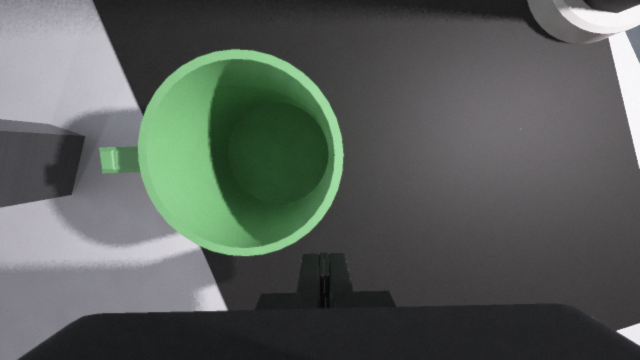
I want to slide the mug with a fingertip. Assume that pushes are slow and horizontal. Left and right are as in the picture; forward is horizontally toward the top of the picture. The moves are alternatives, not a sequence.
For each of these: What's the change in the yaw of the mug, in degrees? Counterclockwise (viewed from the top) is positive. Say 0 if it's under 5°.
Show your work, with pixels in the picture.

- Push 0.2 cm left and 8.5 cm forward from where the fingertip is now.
Center of mass: [258, 155]
Path: [324, 272] to [320, 108]
Looking along the push, its line passes 3.9 cm right of the center of mass.
Pushing on the right turns it counterclockwise.
Answer: 43

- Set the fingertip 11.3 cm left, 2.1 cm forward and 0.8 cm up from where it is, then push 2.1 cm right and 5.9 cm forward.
Center of mass: [258, 155]
Path: [93, 240] to [125, 116]
Looking along the push, its line passes 5.5 cm left of the center of mass.
Pushing on the left turns it clockwise.
Answer: -32
